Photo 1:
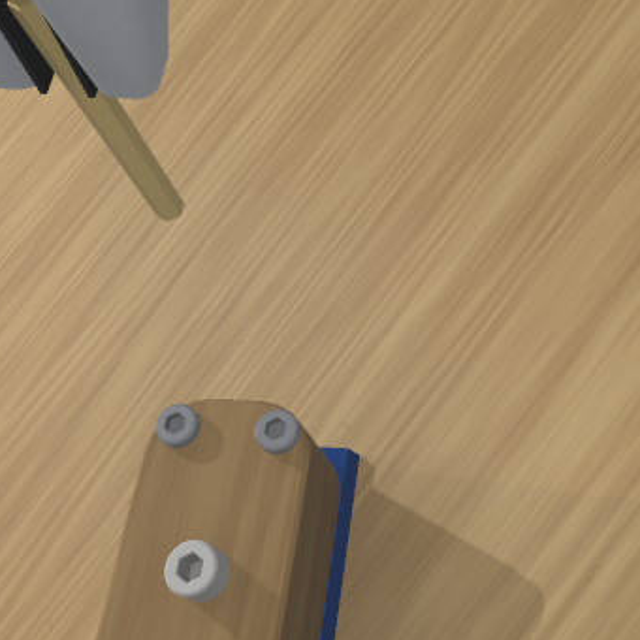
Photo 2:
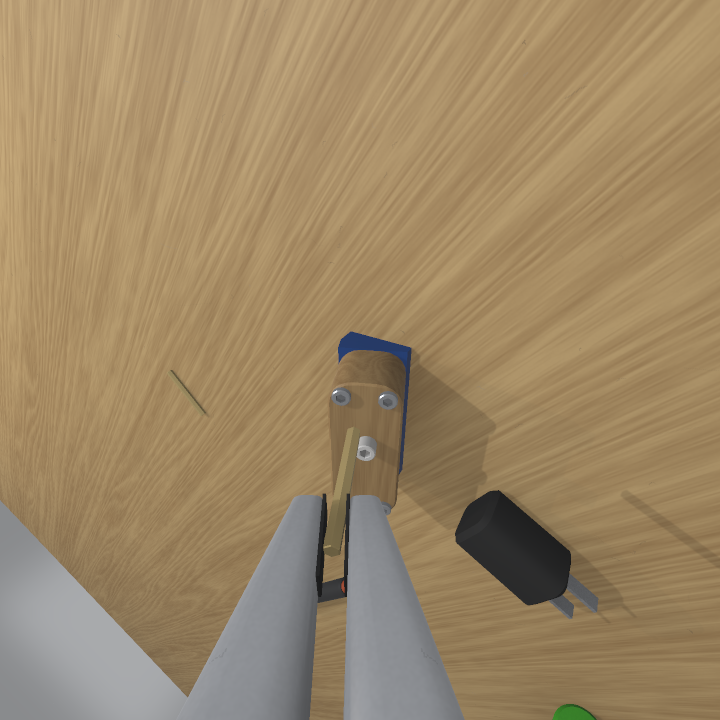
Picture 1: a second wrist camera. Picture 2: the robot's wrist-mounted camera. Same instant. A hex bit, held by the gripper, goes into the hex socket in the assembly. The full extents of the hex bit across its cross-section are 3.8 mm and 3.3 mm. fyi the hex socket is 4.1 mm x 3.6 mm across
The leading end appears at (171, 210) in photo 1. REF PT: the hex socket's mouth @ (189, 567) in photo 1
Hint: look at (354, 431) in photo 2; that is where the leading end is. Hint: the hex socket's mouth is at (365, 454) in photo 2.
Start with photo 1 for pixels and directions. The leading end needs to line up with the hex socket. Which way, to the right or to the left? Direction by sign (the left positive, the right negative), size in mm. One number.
4.8

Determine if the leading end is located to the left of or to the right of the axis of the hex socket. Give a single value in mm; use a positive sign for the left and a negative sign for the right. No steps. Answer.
-4.8

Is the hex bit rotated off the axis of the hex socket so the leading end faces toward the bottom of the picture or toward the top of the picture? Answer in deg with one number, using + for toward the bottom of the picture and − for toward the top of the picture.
0

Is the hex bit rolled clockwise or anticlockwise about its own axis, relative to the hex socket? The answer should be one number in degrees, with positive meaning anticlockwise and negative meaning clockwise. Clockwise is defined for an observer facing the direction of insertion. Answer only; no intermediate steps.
0

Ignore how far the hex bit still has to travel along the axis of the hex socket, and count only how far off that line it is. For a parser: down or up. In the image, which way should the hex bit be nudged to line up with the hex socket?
down

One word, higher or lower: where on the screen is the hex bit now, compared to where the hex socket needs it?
higher
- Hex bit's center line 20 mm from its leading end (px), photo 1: (99, 104)
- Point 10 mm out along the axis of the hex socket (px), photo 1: (161, 553)
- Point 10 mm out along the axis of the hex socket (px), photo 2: (361, 474)
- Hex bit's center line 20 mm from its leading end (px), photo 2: (342, 492)
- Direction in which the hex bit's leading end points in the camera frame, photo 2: [0.11, -0.54, 0.84]
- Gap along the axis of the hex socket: 32.0 mm
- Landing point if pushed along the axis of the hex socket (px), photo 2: (368, 366)
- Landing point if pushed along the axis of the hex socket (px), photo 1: (248, 321)
